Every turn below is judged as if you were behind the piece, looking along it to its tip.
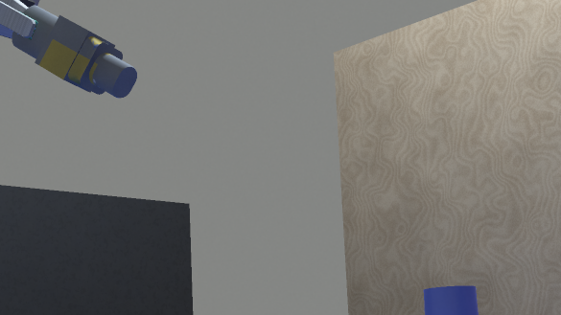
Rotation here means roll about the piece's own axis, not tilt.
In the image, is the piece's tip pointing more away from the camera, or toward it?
Toward

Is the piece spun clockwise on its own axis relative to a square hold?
No
